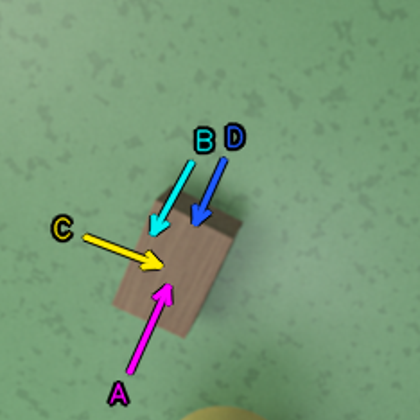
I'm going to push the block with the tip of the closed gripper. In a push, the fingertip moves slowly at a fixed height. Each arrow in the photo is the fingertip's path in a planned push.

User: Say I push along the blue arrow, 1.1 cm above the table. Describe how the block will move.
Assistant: It slides along with almost no turn.
